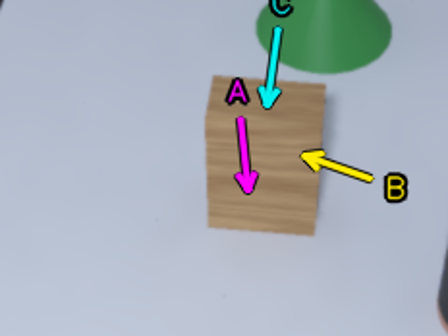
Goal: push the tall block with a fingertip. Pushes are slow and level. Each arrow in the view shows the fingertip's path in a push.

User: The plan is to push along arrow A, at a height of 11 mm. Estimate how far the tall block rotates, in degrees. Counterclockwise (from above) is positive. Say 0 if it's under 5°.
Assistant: 17

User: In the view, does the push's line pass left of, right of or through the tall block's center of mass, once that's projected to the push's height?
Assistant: Left of it

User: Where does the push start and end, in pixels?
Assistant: From (240, 119) to (248, 190)
